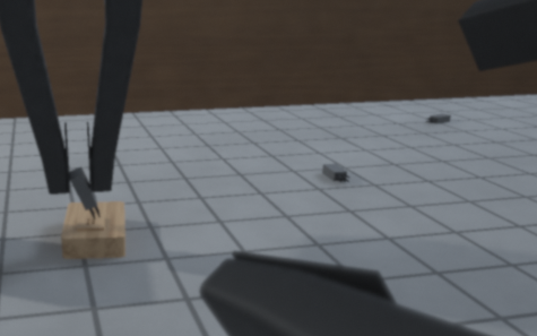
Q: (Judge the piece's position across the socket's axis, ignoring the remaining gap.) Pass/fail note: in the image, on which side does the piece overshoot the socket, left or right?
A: Right
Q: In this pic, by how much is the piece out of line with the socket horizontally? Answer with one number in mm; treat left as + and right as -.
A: -3.0 mm
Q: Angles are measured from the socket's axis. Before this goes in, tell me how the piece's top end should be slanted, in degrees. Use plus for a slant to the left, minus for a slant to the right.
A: -21°
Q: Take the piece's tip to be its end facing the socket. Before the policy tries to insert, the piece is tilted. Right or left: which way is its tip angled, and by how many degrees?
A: Right, 21 degrees
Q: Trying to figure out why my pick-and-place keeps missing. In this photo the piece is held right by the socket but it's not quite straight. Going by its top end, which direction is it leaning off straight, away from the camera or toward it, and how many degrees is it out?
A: Toward the camera, 9°
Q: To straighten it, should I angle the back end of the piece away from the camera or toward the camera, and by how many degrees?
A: Away from the camera, 9 degrees
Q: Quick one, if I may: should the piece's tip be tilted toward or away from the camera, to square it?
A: Toward
